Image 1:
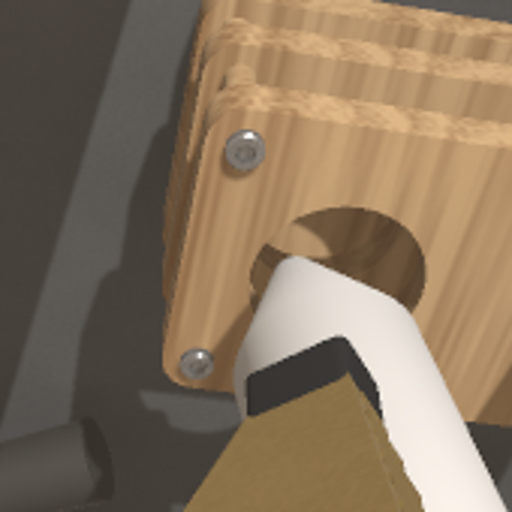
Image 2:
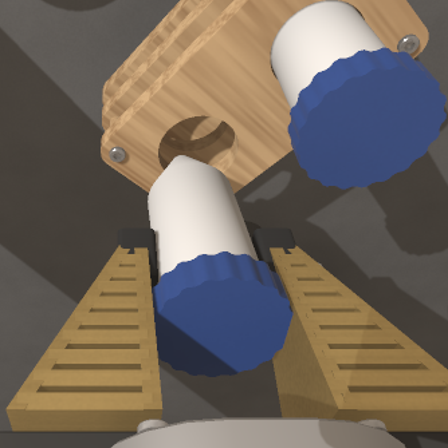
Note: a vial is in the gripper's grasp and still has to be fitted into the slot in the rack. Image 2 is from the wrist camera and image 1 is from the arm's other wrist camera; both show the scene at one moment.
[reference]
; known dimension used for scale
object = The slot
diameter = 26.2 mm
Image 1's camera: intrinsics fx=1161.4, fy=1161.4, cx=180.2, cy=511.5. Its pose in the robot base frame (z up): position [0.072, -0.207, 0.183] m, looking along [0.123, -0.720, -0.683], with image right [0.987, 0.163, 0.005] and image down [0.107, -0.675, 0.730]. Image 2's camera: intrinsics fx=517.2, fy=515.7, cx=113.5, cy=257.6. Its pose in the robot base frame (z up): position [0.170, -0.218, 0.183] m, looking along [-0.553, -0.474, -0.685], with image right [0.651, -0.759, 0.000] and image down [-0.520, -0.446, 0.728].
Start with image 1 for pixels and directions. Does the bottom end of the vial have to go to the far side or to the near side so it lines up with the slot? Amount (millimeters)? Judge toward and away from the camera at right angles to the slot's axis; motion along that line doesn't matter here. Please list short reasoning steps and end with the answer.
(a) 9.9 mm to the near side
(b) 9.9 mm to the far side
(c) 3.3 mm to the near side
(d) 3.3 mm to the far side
Image 1: tip at (293,275), slot at (336,284)
Image 2: tip at (181,163), slot at (197,151)
Let g be the gap along the axis, d the offset away from image 1's camera, and s the offset to the right in image 1
s ≈ -6.0 mm
In image 1 it looks -2.4 mm out along the axis: 0.6 g + 0.8 d + 0.02 s = -2.4
In image 2 it looks -6.2 mm across the axis (right is positive): 0.82 d + 0.58 s = -6.2
Solving: g = 0.6 mm, d = -3.3 mm
Final answer: d
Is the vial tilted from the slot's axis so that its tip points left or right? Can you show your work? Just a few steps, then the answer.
Tip at (293,275)
10 mm back along its center line: (307,313)
If it were straight, that would be at (298,317)
The difference has a component of 9.6 px right
At about 7.2 px/mm, that's 9.6 / 7.2 = 1.3 mm
Its tail end leans asin(1.3 / 10) = 7° that way, so its tip points left
Final answer: Left
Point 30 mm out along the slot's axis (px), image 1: (359,421)
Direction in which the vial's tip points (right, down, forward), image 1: [-0.13, -0.68, 0.72]
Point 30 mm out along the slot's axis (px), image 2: (209,211)
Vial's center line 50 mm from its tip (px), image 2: (203,257)
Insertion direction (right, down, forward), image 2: [0.00, -0.73, 0.69]
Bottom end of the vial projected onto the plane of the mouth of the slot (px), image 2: (181,162)
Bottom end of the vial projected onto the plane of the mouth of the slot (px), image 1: (293,273)
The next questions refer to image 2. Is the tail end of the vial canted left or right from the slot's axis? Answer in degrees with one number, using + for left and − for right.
-3
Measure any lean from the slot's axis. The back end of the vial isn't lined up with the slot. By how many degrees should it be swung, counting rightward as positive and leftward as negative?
-3°
